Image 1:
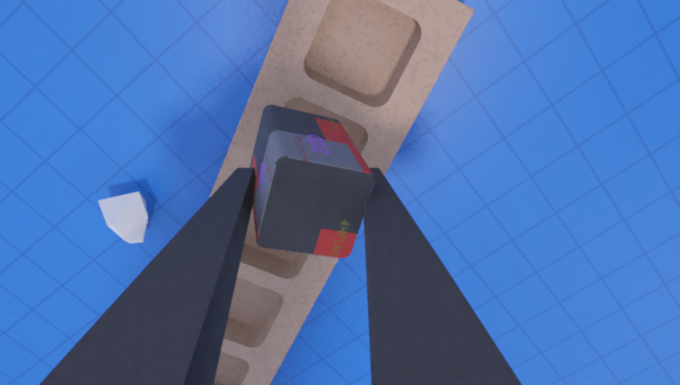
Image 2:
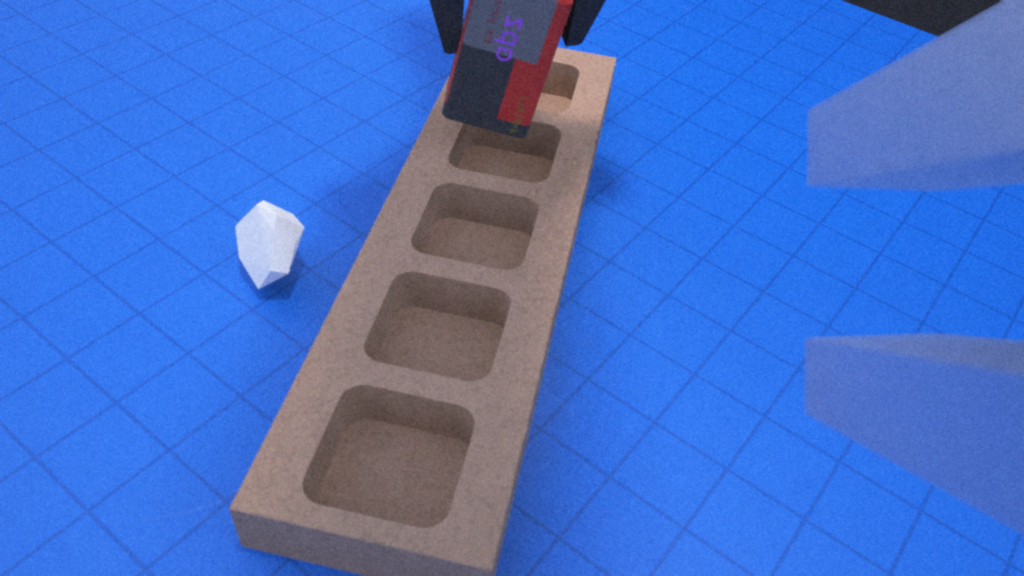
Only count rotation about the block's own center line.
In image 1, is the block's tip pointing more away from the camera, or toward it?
away

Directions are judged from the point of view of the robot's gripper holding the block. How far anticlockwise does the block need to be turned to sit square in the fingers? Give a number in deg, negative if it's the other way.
17
